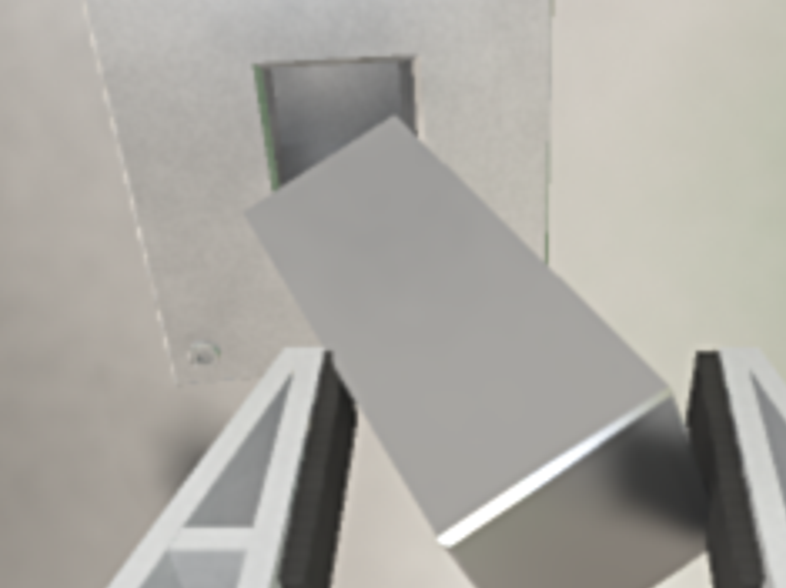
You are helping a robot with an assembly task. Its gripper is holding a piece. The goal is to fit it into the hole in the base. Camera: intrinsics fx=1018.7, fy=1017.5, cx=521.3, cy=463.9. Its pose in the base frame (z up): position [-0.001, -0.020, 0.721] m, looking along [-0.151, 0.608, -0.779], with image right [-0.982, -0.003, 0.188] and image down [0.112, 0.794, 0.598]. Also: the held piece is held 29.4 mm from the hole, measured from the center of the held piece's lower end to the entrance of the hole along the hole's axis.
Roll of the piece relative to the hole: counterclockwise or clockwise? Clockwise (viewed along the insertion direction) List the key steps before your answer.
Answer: Across its tip, its midline runs from (291, 274) to (427, 186)
Matched to the hole, that would run from (280, 246) to (435, 215)
So it's rolled about 24° counterclockwise
Final answer: counterclockwise
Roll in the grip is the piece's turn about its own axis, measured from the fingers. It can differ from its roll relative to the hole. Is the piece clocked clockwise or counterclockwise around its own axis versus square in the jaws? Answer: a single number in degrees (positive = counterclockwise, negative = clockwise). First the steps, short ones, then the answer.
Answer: Across its tip, its midline runs from (291, 274) to (427, 186)
Square in the fingers, that would run from (280, 247) to (435, 214)
So it's rolled about 23° counterclockwise
Final answer: +23
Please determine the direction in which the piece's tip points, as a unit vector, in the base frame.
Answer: [0.26, -0.04, -0.97]
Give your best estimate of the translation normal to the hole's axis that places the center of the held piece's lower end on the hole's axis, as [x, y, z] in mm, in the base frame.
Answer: [0.0, 0.2, 0.0]
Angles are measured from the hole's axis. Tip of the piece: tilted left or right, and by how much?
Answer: Left by 15°
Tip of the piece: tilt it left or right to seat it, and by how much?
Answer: Right by 15°
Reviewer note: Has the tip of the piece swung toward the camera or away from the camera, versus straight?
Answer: The tip has swung 3° toward the camera.
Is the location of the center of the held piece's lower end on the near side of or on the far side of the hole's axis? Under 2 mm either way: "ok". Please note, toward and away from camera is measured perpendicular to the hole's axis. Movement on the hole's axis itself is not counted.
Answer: ok
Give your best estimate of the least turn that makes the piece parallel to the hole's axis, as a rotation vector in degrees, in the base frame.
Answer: [2, 15, 0]
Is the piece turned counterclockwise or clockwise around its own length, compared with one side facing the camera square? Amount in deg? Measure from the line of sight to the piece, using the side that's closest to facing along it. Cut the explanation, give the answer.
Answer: 5° clockwise
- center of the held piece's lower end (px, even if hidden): (360, 230)
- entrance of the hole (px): (346, 141)
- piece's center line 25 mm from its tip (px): (444, 339)
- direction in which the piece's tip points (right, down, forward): [-0.43, -0.58, 0.69]
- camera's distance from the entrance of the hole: 14.7 cm
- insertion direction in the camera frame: [-0.19, -0.60, 0.78]
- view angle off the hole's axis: 20°
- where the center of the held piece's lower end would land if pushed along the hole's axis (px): (346, 139)
